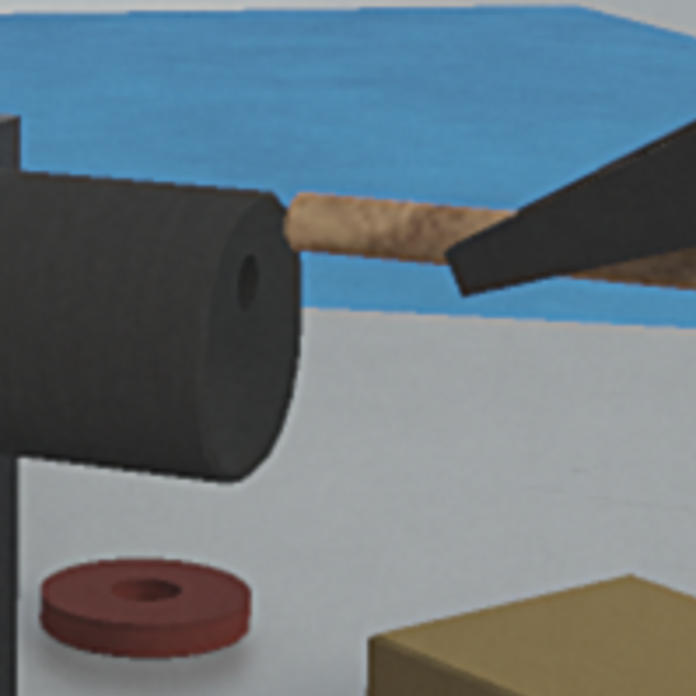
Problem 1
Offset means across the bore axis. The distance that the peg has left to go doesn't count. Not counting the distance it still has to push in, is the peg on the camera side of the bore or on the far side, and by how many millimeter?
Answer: On the camera side, 19.1 mm.

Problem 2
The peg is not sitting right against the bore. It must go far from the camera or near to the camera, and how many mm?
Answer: Far from the camera, by 19.1 mm.

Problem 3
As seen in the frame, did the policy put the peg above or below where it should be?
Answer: Above

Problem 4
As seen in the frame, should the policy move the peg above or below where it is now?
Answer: Below

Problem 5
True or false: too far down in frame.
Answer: False
